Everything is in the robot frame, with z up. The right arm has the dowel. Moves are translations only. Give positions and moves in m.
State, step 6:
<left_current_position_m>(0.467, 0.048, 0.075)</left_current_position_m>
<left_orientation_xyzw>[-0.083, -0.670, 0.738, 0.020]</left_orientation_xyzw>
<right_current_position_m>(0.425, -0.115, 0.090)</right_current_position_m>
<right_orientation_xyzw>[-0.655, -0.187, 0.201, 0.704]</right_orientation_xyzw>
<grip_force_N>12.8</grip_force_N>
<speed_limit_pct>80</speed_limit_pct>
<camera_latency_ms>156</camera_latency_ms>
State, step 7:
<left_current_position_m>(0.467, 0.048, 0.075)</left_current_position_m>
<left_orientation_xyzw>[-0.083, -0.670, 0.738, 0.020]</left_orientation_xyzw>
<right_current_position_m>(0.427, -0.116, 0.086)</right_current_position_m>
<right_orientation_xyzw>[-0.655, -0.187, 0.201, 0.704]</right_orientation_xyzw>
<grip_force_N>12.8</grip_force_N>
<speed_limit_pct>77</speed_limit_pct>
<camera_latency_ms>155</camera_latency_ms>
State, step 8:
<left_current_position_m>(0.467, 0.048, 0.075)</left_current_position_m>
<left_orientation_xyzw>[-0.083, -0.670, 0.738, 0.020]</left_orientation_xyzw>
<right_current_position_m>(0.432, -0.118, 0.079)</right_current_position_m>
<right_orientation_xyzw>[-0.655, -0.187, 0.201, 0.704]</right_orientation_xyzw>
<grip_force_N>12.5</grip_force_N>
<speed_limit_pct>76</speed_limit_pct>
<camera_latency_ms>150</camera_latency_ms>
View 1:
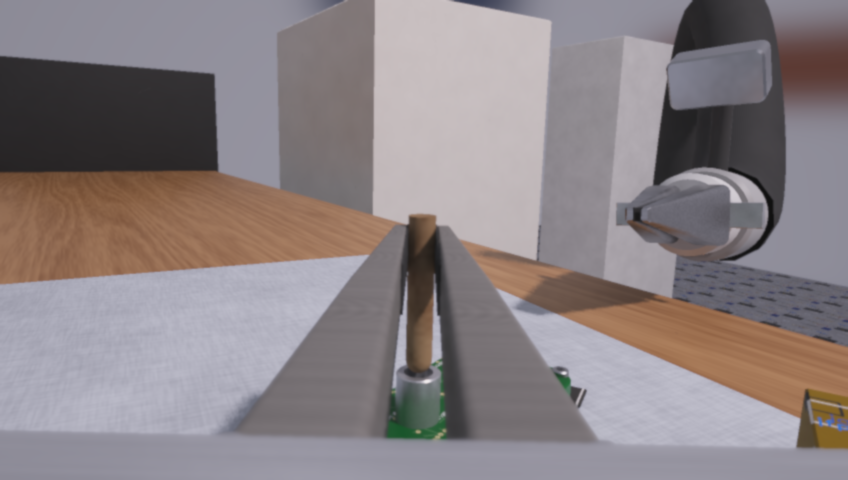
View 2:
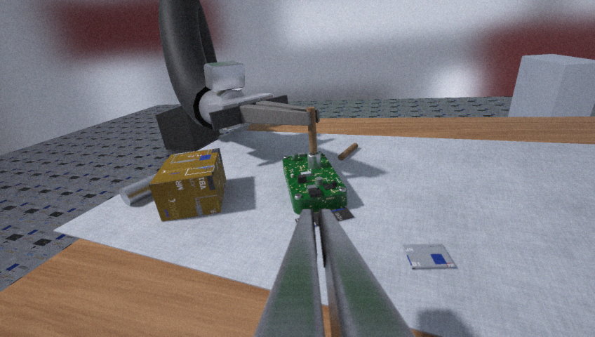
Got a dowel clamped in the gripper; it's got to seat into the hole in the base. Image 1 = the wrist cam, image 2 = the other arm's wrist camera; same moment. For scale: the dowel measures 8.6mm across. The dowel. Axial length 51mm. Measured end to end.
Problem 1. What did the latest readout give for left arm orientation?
[-0.083, -0.670, 0.738, 0.020]
